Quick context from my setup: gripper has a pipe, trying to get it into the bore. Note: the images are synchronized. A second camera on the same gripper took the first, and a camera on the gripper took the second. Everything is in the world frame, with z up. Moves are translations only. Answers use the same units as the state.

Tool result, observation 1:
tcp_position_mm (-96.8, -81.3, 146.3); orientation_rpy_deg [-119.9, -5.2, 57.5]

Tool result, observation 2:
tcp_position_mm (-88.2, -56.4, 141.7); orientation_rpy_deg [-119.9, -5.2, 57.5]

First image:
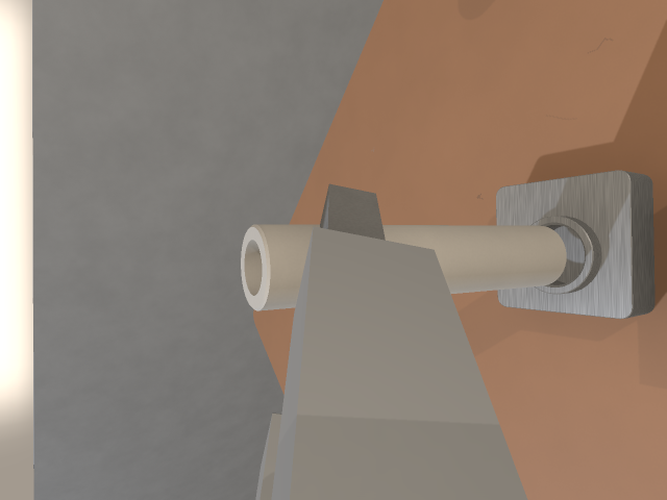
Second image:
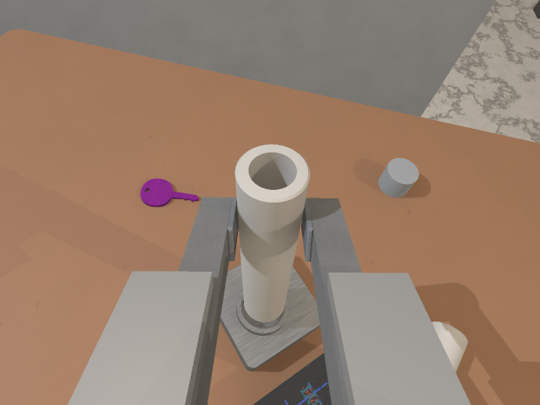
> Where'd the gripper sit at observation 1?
(-96.8, -81.3, 146.3)

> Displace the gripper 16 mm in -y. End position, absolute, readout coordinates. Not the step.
(-88.2, -72.4, 141.7)
